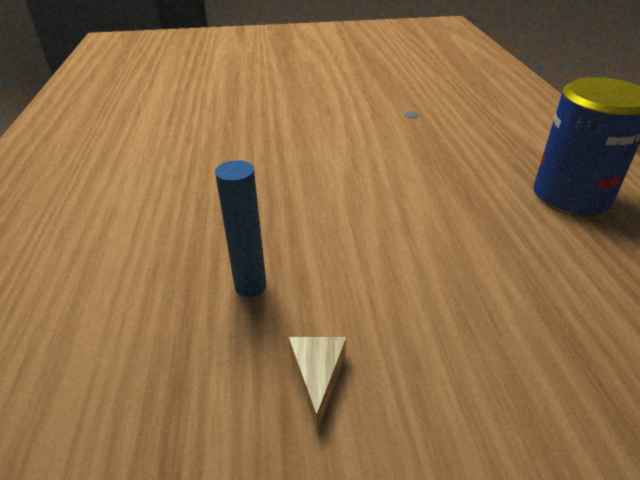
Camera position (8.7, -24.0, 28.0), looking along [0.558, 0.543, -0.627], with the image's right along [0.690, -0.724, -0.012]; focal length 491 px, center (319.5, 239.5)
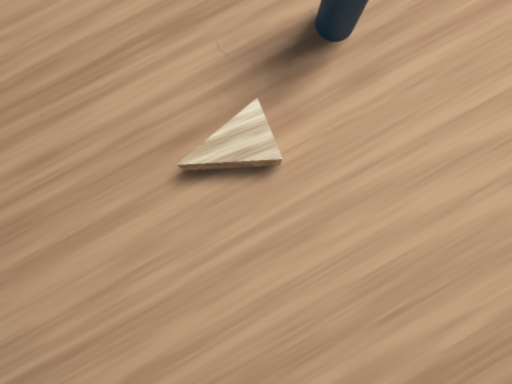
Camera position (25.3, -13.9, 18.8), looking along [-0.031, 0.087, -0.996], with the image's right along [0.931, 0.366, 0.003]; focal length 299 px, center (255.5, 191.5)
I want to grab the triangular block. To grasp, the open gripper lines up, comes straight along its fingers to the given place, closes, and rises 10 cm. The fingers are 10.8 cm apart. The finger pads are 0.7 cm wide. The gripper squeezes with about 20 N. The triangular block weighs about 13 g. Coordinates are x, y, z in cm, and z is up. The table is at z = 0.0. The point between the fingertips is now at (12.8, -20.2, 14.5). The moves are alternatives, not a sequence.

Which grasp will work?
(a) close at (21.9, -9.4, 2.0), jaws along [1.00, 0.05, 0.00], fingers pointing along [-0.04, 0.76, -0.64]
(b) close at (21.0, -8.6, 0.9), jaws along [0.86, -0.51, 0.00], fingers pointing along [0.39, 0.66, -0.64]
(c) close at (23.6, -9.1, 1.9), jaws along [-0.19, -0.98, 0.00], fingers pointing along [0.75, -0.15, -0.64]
(b)
